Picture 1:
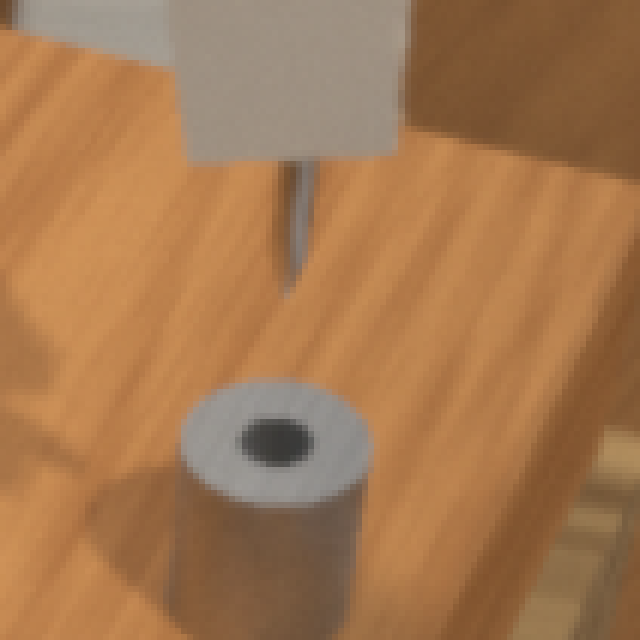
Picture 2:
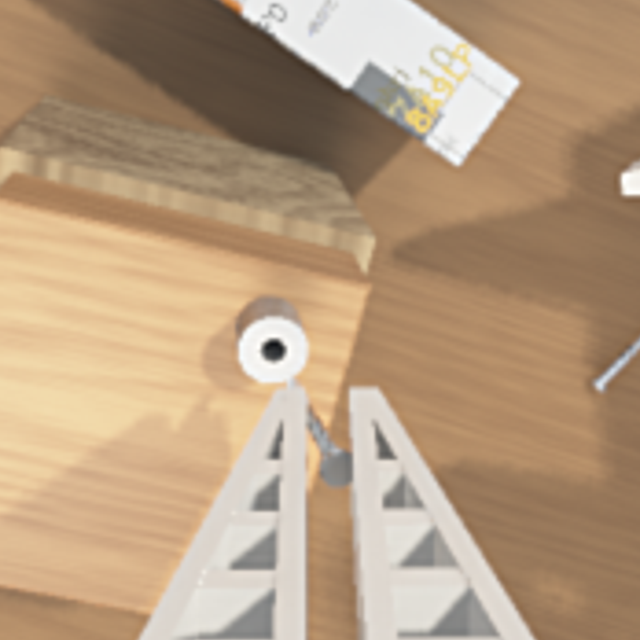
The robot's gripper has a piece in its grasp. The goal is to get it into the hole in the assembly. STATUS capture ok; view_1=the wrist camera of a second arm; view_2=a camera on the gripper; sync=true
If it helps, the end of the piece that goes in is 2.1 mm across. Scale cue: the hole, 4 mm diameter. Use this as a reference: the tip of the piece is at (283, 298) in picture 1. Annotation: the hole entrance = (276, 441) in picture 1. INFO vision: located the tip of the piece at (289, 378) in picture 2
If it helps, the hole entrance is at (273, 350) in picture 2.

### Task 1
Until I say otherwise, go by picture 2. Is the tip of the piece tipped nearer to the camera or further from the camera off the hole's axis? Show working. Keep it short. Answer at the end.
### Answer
Tip at (289, 378)
30 mm back along its center line: (338, 468)
If it were straight, that would be at (309, 468)
The difference has a component of 6.3 px further from the camera
At about 7.75 px/mm, that's 6.3 / 7.75 = 0.8 mm
Its rear end leans asin(0.8 / 30) = 2° that way, so its tip points nearer to the camera
=> nearer
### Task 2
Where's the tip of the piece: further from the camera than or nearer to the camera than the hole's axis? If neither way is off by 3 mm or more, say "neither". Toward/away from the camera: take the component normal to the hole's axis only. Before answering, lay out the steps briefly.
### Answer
Picture 2: tip at (289, 378), hole at (273, 350)
Picture 1: tip at (283, 298), hole at (276, 441)
Let g be the gap along the axis, d the offset away from picture 2's camera, and s the offset to the right in picture 2
s ≈ 1.4 mm
In picture 2 it looks 4.3 mm out along the axis: 0.34 g + 0.94 d - 0.01 s = 4.3
In picture 1 it looks 7.1 mm out along the axis: 0.77 g - 0.12 d - 0.63 s = 7.1
Solving: g = 10.5 mm, d = 0.8 mm
=> neither
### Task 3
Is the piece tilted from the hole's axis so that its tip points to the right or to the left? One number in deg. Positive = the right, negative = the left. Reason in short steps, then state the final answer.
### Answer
Tip at (289, 378)
30 mm back along its center line: (338, 468)
If it were straight, that would be at (309, 468)
The difference has a component of 28.4 px to the right
At about 8.41 px/mm, that's 28.4 / 8.41 = 3.4 mm
Its rear end leans asin(3.4 / 30) = 7° that way, so its tip points to the left
=> -7
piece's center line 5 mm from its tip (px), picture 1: (291, 222)
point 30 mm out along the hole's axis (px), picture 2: (289, 430)
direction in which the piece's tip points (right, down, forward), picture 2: [-0.21, -0.22, 0.95]
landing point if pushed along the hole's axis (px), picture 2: (283, 353)
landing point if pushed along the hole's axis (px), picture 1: (265, 460)
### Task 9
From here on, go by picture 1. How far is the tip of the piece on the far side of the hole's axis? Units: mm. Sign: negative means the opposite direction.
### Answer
-1.6
